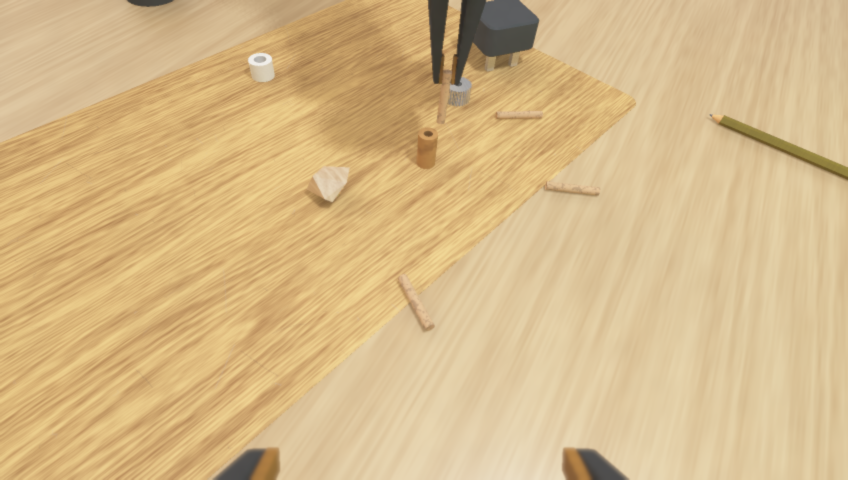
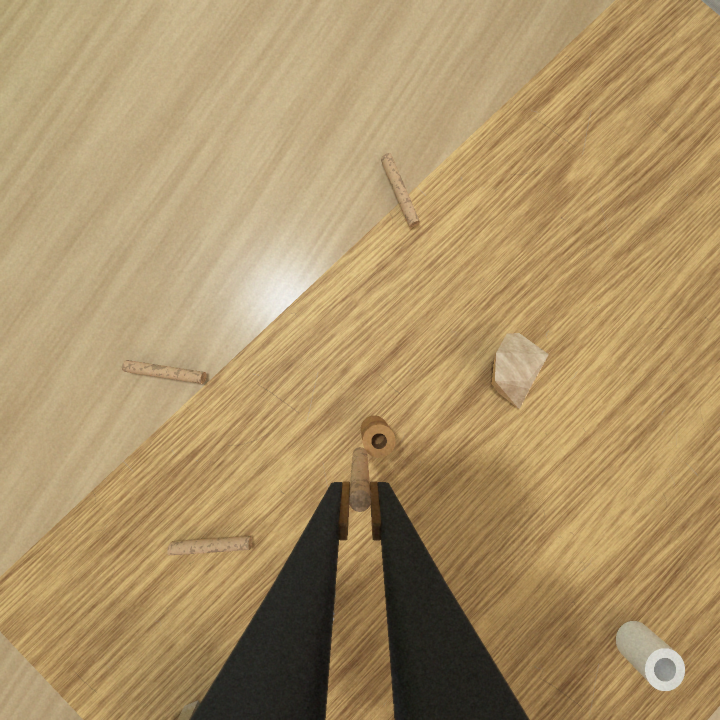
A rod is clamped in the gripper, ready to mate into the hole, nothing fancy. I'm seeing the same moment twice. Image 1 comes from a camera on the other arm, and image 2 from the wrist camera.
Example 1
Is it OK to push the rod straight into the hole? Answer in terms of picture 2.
No. Swing the rod's rear end 3° up in the image, pivoting on its tip. Shift the rod 7.4 mm right and 3.1 mm up in the image. Then push it straight in.
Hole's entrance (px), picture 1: (428, 133)
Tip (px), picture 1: (440, 121)
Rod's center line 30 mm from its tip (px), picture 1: (446, 77)
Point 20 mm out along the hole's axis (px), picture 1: (430, 107)
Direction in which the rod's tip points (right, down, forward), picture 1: [-0.09, 0.67, 0.73]
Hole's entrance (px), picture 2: (379, 441)
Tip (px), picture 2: (360, 454)
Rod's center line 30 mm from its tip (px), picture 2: (360, 493)
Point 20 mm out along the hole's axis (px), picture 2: (385, 455)
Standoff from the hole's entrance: 7.0 mm
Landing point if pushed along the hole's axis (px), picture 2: (359, 449)
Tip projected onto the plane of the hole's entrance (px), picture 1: (439, 130)
